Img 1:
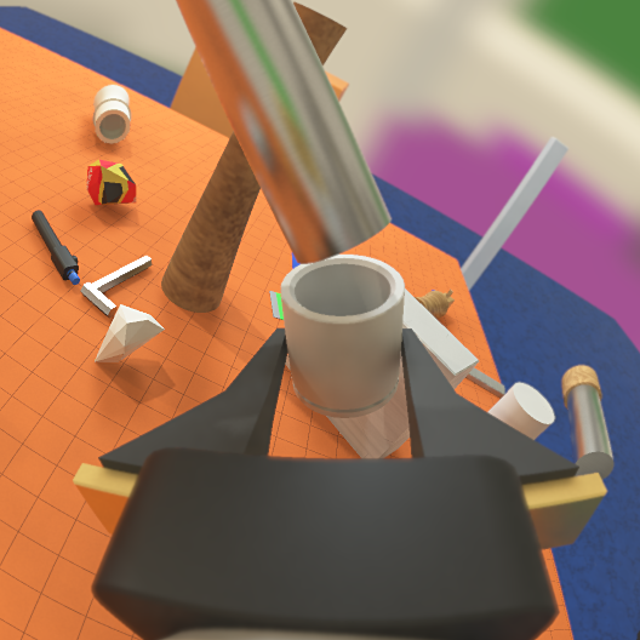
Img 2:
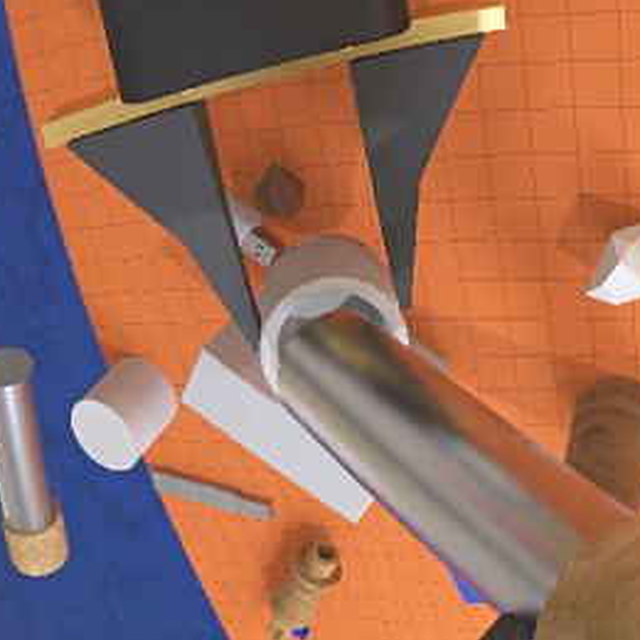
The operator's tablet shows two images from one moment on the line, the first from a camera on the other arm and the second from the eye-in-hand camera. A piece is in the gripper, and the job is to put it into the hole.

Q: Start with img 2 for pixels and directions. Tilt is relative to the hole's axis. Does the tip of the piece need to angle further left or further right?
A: Further right
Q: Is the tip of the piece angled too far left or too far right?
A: Too far left
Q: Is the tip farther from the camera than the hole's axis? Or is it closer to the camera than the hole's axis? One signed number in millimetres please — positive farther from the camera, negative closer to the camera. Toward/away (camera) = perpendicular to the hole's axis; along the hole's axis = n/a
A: -2.8
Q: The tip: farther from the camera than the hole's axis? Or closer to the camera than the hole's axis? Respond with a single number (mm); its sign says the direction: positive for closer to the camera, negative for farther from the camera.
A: 2.8
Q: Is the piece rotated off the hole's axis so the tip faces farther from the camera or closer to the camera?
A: closer
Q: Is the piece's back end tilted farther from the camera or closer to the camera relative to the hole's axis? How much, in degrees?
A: farther, 8°
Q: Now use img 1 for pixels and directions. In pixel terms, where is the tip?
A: (343, 238)
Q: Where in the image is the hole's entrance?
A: (342, 284)
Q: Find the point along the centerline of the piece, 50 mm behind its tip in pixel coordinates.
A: (263, 66)
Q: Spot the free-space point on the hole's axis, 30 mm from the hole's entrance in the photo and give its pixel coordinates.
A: (340, 185)
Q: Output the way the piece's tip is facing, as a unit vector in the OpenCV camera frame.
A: [0.40, 0.88, 0.26]
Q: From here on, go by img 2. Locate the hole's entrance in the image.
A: (334, 350)
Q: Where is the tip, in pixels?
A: (331, 368)
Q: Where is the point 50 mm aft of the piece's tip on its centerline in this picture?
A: (466, 483)
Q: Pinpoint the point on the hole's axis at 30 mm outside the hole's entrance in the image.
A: (342, 406)
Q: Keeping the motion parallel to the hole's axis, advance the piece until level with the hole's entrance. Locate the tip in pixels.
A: (328, 340)
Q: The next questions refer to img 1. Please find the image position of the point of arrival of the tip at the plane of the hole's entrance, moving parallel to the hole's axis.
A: (344, 289)
